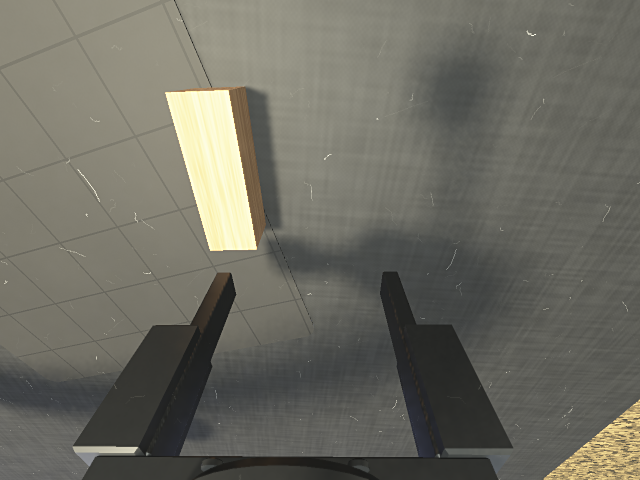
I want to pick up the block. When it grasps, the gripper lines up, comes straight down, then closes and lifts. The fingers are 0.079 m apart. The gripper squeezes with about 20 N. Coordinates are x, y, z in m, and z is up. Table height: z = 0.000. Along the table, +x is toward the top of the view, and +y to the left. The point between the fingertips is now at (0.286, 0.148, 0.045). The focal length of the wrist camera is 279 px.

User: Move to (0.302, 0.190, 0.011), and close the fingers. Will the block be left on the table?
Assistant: No.

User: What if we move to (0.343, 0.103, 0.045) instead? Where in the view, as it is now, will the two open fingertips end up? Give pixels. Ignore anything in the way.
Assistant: (316, 182) and (499, 180)

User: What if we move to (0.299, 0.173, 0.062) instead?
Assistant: (165, 284) and (334, 283)

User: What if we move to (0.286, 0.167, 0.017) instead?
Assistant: (216, 253) and (341, 252)

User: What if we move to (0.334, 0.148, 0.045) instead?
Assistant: (218, 201) and (392, 199)

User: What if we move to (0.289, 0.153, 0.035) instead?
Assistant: (228, 266) and (368, 265)

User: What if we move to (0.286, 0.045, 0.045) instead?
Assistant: (424, 283) and (573, 282)

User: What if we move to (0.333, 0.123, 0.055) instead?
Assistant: (267, 211) and (456, 210)

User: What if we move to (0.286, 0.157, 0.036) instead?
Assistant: (223, 272) and (361, 271)
